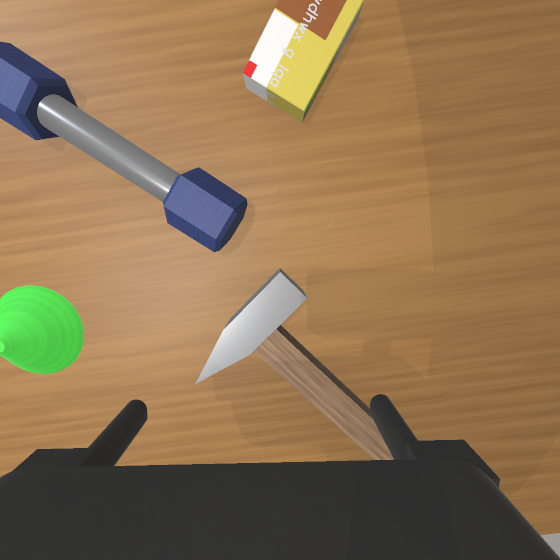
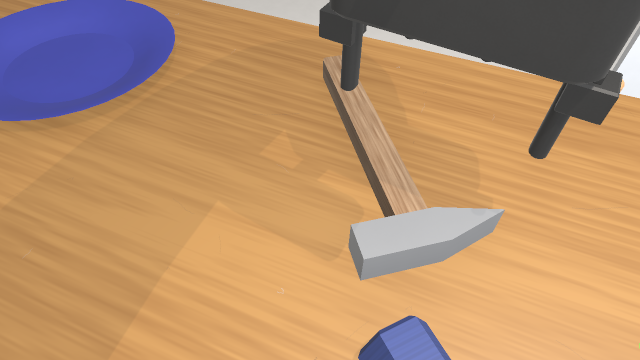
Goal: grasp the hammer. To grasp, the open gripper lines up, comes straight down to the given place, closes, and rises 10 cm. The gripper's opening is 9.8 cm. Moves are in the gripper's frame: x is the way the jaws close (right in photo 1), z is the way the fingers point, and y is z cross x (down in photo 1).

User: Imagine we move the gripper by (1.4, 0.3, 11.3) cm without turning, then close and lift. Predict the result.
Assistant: A finger hits the hammer on the way in.
